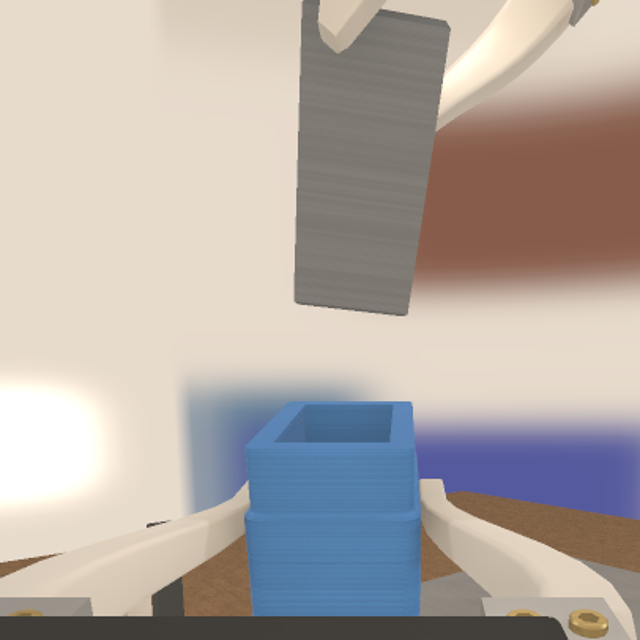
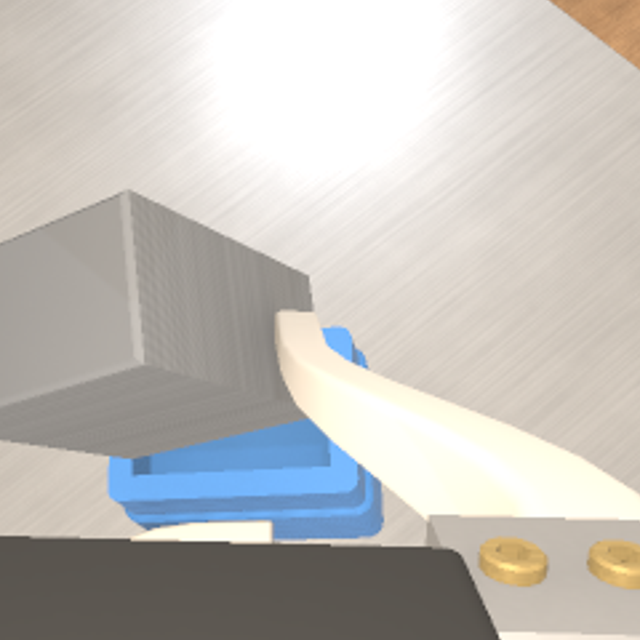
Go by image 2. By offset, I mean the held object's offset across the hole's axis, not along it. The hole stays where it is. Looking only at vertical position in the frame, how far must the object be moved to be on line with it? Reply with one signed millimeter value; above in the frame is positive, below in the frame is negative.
+3.6 mm

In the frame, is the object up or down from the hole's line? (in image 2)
It's down from the line in the frame.

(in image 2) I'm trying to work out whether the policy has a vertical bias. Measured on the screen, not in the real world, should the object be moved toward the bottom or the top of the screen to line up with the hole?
Top

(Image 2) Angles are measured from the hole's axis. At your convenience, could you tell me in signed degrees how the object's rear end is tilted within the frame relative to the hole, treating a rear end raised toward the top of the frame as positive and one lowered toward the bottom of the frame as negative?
-7°

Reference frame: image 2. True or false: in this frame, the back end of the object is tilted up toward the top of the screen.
False

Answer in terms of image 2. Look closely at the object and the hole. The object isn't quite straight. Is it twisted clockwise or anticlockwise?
anticlockwise

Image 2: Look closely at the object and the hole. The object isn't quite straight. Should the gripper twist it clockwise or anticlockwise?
clockwise

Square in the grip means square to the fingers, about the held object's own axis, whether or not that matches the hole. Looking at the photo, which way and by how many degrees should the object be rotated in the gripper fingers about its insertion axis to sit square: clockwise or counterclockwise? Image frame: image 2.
clockwise, 8°

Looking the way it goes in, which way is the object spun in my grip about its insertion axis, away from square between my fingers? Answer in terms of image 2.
Counterclockwise

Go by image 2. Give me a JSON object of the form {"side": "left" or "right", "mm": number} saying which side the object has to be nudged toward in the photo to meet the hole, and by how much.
{"side": "left", "mm": 6.3}

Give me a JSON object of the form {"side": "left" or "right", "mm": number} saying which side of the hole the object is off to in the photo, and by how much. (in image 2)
{"side": "right", "mm": 6.3}

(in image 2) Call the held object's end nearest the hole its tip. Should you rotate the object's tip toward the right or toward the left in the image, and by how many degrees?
Toward the left, 20°
